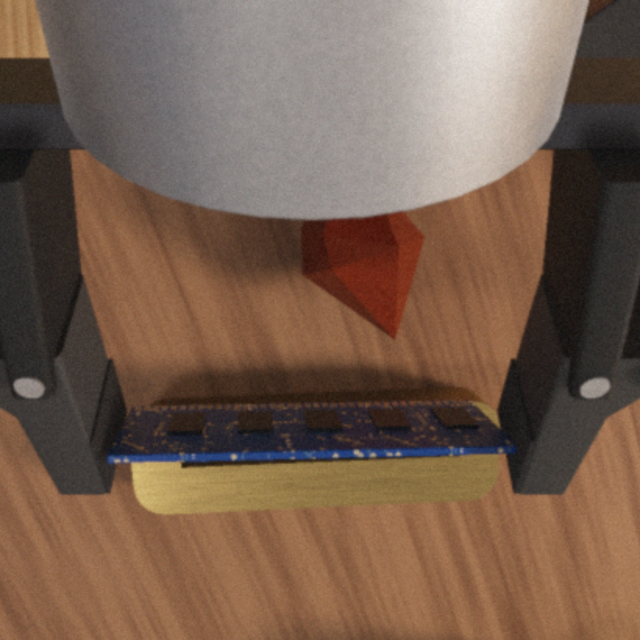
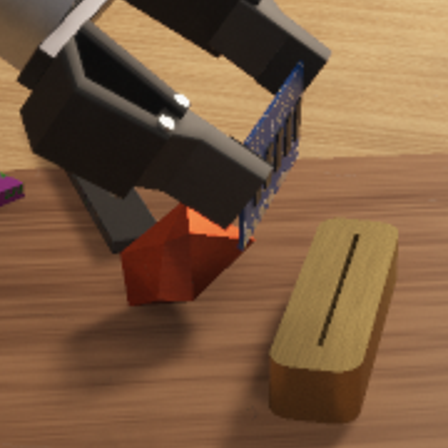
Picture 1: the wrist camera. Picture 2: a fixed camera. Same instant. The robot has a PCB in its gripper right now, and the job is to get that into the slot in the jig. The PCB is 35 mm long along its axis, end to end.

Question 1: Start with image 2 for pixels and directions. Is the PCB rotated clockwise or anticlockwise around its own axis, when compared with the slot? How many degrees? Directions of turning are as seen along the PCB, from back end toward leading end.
2° clockwise
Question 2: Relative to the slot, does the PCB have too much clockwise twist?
Yes.
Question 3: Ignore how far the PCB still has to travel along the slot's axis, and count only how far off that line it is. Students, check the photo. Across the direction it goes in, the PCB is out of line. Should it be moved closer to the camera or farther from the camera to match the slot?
Farther
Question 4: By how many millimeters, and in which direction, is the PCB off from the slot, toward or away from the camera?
1 mm toward the camera
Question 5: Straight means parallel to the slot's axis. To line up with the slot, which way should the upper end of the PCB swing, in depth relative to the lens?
Toward the lens
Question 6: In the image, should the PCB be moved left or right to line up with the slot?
Right
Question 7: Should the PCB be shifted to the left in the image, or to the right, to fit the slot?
It should be shifted to the right.
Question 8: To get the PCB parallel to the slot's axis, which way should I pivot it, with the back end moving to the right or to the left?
Left
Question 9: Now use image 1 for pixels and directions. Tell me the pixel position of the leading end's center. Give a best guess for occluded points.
(303, 406)
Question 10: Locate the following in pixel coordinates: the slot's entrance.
(321, 458)
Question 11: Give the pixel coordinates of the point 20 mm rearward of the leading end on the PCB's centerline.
(310, 431)
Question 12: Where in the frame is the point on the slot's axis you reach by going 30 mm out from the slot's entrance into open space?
(327, 496)
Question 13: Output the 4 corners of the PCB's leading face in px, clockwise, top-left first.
(140, 405), (462, 399), (462, 406), (140, 412)
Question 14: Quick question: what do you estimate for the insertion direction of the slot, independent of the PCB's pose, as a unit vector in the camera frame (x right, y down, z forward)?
[-0.04, -0.31, 0.95]
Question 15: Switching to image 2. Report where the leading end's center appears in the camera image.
(270, 199)
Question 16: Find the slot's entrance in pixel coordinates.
(339, 286)
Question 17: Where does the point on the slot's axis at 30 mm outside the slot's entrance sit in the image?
(342, 205)
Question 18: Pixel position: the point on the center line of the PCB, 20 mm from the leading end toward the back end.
(273, 142)
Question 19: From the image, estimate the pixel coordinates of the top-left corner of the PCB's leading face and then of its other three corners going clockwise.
(292, 157), (297, 158), (244, 248), (239, 247)
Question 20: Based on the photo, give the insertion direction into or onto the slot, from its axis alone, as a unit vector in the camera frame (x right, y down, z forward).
[-0.05, 0.91, 0.42]
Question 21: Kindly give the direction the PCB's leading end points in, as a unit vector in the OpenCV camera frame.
[-0.08, 0.92, 0.38]
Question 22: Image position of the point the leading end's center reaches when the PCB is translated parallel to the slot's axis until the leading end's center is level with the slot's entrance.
(268, 286)
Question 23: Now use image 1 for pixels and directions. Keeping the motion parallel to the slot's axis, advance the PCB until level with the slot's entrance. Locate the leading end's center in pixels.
(300, 378)
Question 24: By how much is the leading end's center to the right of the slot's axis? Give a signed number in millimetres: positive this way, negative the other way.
-6
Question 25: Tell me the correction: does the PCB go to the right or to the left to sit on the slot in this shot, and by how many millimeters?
To the right, 6 millimeters
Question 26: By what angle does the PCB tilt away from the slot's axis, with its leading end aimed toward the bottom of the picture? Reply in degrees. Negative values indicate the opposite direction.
-1
